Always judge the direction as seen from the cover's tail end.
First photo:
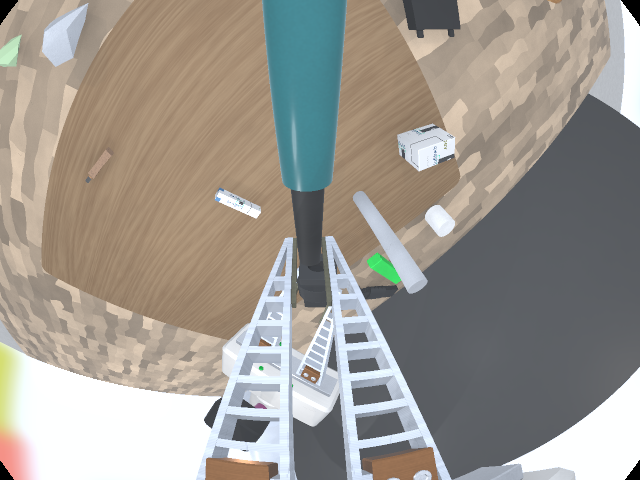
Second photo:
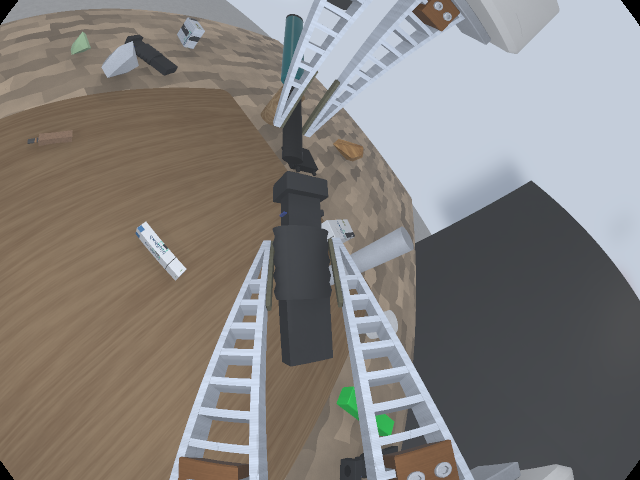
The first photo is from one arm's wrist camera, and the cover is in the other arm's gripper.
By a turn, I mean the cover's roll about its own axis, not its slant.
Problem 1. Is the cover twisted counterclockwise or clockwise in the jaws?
Clockwise
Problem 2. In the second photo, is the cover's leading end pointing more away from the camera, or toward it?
Away
